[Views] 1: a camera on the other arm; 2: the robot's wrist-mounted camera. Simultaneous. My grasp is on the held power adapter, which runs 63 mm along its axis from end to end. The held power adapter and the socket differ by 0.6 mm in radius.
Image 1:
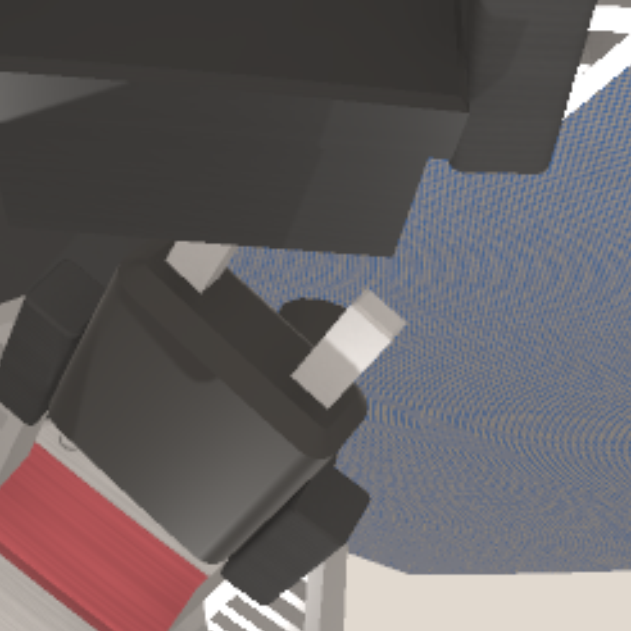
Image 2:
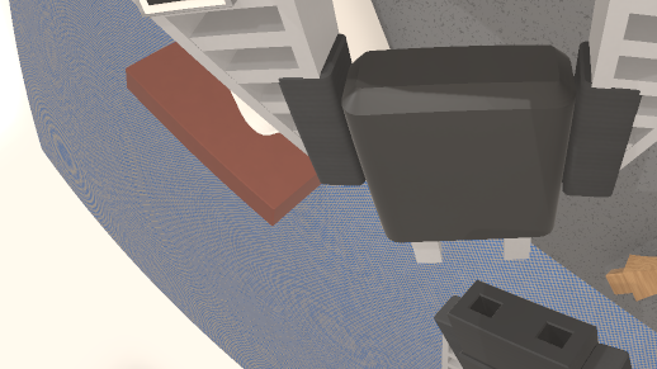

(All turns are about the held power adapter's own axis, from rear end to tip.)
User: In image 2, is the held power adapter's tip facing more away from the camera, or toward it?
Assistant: Away
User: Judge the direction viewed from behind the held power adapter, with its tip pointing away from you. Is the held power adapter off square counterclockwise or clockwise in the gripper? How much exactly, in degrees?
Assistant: 5.8° counterclockwise
